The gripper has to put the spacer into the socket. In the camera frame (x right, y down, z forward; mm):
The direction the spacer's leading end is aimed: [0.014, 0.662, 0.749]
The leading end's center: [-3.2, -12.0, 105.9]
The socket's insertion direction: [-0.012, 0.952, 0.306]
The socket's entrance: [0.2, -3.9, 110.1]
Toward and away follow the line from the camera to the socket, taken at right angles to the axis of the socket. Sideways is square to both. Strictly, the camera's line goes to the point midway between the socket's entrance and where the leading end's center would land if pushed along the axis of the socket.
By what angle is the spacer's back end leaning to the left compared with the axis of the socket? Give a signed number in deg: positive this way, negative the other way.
2
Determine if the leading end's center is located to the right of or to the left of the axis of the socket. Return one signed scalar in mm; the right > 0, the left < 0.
-4
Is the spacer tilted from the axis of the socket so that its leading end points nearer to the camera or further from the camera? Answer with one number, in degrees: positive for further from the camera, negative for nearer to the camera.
31
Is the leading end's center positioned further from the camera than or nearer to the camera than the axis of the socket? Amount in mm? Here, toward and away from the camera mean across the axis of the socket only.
Nearer, 1 mm
